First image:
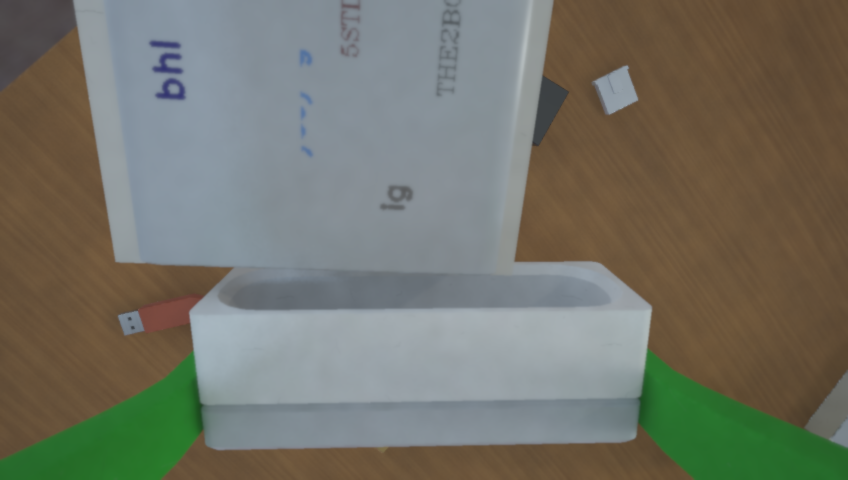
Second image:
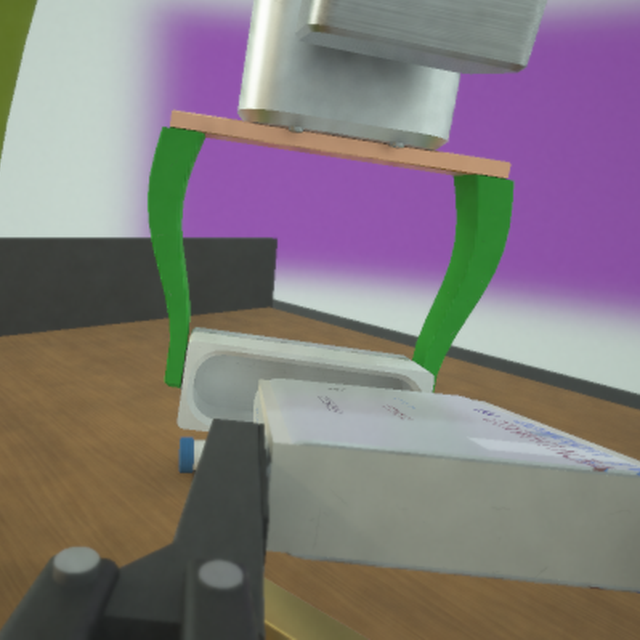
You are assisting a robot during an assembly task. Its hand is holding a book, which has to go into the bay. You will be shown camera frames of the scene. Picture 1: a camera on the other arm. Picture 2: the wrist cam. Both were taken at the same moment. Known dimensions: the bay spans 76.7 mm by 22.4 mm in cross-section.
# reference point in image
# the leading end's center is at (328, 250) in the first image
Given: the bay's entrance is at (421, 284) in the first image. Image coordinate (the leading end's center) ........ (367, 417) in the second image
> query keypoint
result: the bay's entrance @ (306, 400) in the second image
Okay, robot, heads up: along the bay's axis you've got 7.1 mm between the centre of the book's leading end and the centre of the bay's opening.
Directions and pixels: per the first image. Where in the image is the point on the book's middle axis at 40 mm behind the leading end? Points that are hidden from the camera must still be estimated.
(329, 40)

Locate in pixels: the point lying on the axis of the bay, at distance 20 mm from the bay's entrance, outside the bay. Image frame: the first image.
(421, 188)

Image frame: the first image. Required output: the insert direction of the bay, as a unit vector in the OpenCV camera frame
[0.00, 0.97, 0.26]

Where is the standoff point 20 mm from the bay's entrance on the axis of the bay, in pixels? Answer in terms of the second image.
(317, 419)

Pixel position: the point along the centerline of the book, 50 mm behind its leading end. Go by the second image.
(412, 457)

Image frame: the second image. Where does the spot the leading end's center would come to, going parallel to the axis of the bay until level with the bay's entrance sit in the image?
(361, 411)

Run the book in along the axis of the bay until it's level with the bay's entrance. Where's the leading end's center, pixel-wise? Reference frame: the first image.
(329, 283)

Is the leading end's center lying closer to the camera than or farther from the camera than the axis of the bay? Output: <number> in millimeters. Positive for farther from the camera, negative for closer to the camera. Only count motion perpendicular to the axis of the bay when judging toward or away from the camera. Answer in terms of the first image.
2.4

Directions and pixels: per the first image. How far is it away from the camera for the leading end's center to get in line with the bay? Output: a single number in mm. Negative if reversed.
-2.4

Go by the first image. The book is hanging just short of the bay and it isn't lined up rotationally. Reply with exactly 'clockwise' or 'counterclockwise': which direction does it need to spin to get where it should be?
clockwise

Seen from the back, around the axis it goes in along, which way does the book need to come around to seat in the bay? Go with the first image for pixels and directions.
Clockwise

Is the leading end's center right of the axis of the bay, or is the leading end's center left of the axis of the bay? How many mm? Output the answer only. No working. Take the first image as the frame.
left, 18.9 mm

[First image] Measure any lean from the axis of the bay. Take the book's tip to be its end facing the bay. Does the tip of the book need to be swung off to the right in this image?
Yes.

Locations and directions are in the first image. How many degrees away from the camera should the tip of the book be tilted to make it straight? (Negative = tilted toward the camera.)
-7°

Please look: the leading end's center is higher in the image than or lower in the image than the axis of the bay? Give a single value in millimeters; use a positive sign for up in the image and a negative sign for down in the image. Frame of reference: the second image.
-3.9

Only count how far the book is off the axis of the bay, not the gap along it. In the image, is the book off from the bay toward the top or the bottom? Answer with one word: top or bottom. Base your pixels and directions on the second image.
bottom

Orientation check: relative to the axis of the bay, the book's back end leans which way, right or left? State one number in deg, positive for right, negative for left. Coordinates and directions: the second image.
-3

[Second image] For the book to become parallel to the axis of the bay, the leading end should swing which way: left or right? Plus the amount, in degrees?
left, 3°
